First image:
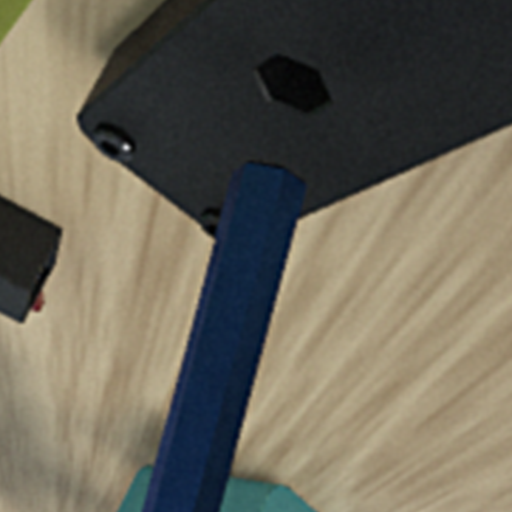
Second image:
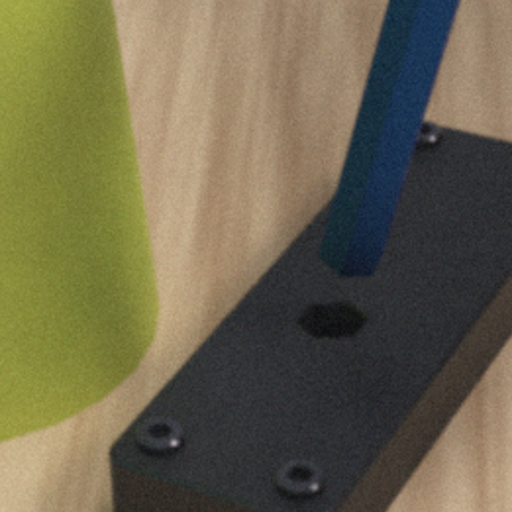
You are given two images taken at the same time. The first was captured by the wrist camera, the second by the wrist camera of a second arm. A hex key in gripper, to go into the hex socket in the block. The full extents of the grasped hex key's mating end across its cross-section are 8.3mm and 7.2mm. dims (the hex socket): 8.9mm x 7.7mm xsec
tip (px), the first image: x=270, y=174
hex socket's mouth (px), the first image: x=292, y=86
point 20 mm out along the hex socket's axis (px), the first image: x=214, y=238
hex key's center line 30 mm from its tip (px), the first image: x=198, y=446
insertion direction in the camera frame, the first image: [0.43, -0.88, 0.22]
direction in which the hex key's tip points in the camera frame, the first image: [0.26, -0.97, -0.01]
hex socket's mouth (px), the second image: x=331, y=318
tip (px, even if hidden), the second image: x=349, y=257
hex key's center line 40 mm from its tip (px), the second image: x=421, y=11
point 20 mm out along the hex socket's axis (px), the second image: x=332, y=183
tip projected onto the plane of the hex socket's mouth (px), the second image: x=348, y=323
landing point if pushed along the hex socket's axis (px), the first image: x=308, y=100
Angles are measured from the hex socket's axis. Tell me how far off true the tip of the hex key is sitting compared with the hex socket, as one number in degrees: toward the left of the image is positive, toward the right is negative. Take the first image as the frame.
12°
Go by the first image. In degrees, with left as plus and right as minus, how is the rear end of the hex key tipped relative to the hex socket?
-12°
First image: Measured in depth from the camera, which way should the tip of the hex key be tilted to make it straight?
Away from the camera
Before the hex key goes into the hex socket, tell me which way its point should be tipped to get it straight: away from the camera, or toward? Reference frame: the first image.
Away
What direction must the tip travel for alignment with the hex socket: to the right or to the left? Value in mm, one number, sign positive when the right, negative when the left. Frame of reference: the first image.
-2.2
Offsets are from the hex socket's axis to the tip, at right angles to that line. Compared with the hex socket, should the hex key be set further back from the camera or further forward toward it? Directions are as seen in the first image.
Further forward
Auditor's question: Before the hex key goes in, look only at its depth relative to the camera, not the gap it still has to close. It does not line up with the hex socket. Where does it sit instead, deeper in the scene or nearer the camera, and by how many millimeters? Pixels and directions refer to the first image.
Deeper in the scene, 0.8 mm
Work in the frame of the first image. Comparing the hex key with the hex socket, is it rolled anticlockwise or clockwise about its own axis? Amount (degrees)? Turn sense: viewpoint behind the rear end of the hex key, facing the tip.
anticlockwise, 9°
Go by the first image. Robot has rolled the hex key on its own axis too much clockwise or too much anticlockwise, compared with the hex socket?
anticlockwise
